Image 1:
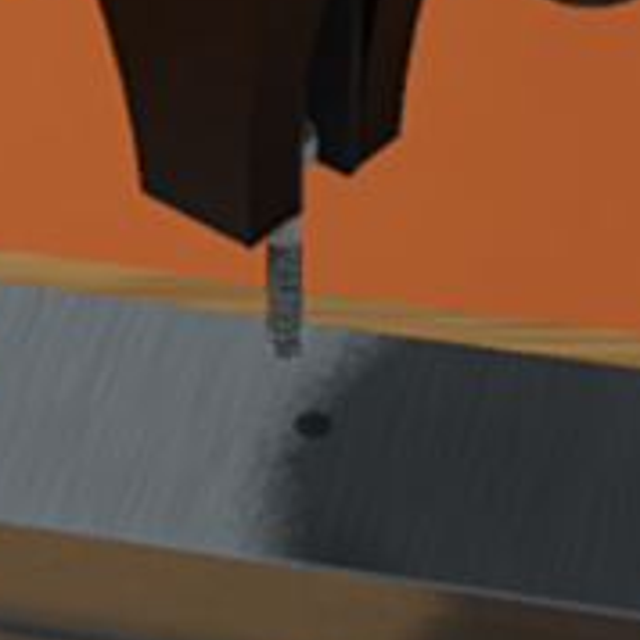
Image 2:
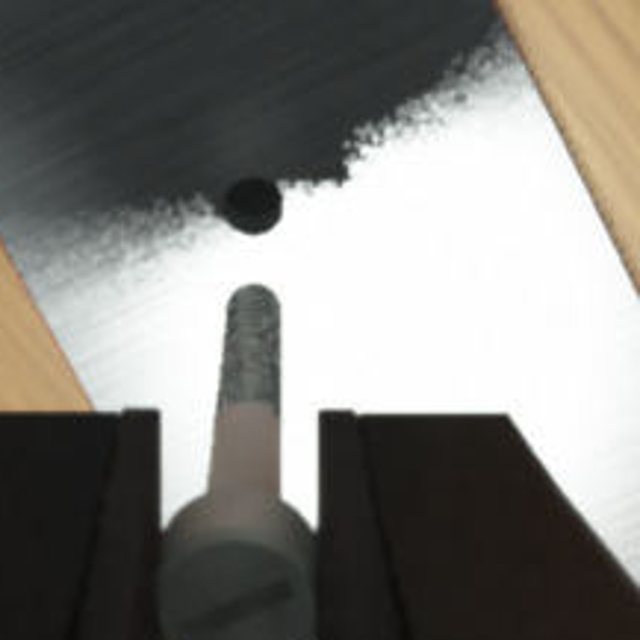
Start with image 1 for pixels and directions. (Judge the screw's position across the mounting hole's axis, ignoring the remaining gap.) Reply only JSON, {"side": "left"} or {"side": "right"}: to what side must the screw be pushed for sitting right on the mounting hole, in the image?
{"side": "right"}

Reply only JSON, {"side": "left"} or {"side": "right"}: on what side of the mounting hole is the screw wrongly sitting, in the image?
{"side": "left"}

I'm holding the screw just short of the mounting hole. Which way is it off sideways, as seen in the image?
Left.

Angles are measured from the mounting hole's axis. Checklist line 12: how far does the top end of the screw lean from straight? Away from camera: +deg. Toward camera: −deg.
3°

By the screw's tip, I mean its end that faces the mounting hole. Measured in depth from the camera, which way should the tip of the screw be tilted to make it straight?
Away from the camera

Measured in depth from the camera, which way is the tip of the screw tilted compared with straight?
Toward the camera

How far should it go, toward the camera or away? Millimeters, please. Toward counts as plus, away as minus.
+2 mm

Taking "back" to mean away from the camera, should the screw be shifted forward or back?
forward

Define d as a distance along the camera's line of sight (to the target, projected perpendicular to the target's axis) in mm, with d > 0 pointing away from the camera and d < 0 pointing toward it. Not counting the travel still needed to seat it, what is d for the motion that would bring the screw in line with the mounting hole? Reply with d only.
-2
